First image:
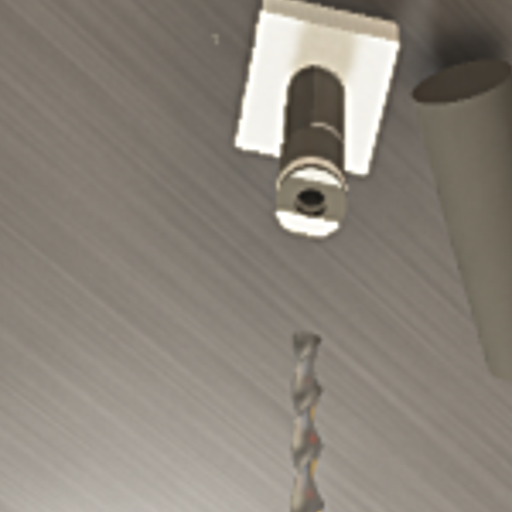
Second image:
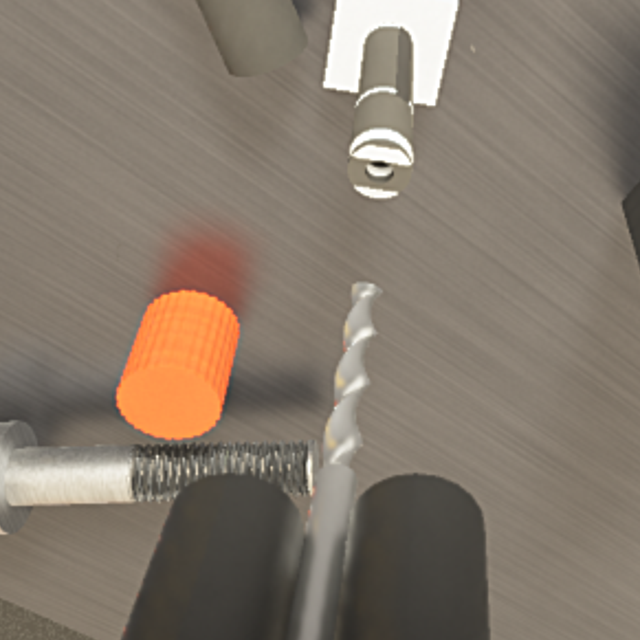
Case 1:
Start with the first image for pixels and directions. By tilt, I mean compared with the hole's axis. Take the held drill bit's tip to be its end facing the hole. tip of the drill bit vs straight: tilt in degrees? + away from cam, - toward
-10.7°
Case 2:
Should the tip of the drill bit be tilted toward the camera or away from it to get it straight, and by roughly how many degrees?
Away from the camera, 10.7°
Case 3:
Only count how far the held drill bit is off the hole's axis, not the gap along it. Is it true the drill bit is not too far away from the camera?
No
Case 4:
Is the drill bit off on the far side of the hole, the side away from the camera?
Yes
